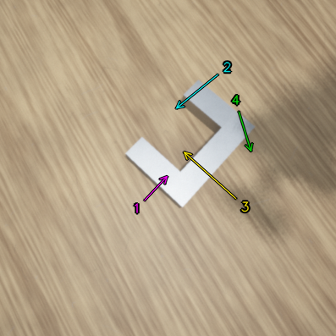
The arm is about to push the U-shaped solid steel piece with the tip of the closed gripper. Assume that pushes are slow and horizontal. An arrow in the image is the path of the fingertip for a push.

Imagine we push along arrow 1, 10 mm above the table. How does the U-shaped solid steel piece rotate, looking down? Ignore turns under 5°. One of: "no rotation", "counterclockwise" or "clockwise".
no rotation
